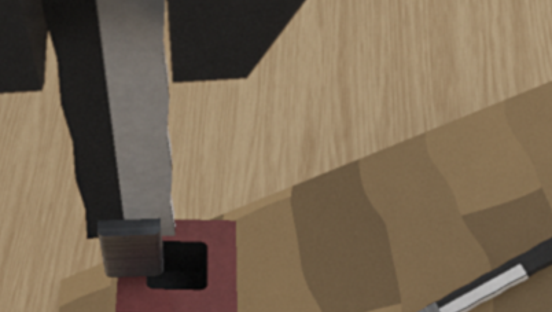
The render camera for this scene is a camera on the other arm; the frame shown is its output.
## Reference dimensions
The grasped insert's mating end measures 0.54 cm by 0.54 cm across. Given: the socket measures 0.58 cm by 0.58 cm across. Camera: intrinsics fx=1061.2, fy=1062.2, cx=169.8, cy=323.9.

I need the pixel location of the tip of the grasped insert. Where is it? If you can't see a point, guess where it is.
[133, 252]
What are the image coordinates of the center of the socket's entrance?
[177, 264]
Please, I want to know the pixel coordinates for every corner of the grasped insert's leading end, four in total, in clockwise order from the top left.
[104, 228], [161, 225], [163, 276], [104, 279]
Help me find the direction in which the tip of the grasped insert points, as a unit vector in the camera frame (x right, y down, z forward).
[0.03, 0.42, 0.91]
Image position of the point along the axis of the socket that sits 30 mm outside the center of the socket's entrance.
[183, 6]
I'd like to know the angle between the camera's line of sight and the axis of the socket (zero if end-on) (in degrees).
37
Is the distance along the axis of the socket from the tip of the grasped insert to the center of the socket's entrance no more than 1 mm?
Yes
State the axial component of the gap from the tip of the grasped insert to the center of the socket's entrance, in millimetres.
0.8
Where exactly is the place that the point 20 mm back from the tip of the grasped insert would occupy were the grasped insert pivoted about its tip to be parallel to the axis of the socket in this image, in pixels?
[128, 93]
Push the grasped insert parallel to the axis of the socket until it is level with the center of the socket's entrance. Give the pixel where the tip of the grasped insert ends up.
[133, 257]
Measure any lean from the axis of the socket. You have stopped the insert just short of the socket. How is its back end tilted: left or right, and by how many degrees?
Left, 2°
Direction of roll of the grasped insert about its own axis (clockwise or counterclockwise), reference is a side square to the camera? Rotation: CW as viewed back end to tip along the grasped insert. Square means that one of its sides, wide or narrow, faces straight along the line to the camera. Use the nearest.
Clockwise
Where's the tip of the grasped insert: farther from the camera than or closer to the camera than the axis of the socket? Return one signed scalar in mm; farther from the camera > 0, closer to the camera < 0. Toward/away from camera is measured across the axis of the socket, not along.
0.9
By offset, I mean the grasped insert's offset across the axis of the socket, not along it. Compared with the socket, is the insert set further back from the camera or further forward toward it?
Further back
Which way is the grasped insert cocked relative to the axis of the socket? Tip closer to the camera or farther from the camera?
Farther
